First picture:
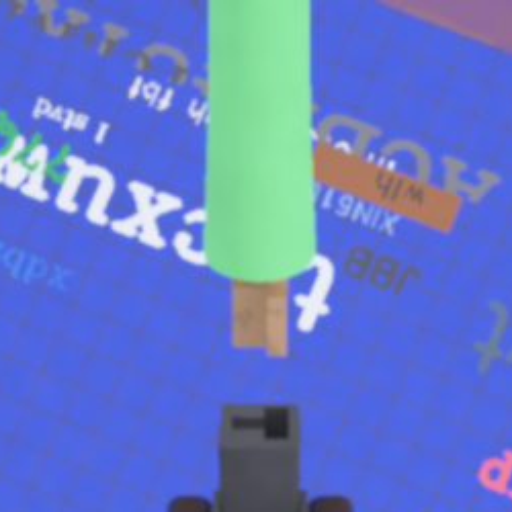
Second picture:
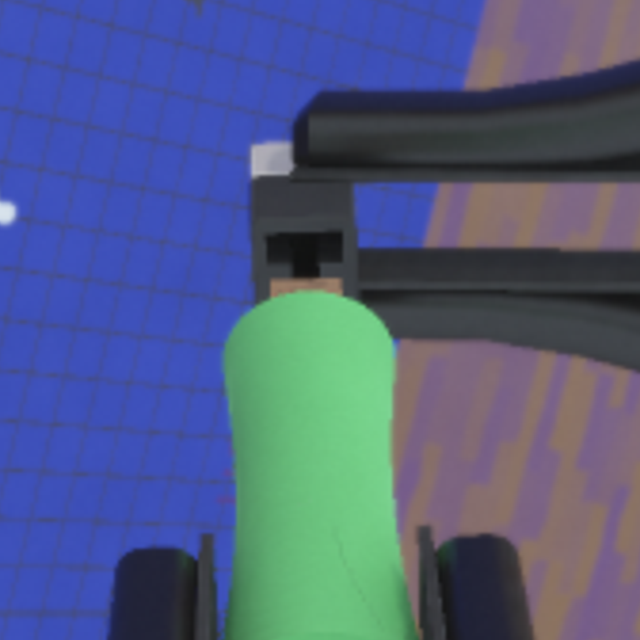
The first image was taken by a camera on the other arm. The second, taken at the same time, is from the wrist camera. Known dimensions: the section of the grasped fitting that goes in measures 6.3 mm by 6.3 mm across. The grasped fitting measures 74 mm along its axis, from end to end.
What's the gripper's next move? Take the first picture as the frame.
It's lined up and straight, so guide it straight in.
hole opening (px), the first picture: [259, 423]
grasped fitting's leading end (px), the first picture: [259, 343]
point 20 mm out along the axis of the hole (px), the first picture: [259, 276]
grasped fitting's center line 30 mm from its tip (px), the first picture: [259, 96]
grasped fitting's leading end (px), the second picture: [306, 311]
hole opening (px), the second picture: [305, 268]
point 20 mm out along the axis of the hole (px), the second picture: [308, 347]
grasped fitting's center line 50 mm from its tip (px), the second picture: [316, 558]
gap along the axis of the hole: 11.2 mm
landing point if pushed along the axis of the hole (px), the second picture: [305, 268]
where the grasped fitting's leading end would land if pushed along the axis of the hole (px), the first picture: [259, 423]
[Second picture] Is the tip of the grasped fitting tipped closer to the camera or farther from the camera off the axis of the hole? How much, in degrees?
0 deg
